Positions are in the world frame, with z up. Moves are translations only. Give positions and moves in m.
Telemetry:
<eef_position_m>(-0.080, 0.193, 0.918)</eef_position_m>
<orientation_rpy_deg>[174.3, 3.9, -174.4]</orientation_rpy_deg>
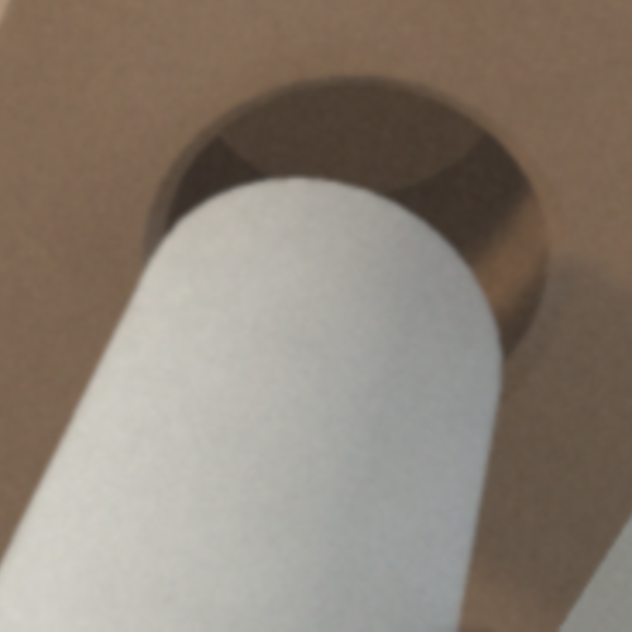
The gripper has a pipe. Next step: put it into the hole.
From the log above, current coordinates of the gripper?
(-0.080, 0.193, 0.918)
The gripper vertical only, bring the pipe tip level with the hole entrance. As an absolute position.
(-0.080, 0.193, 0.909)
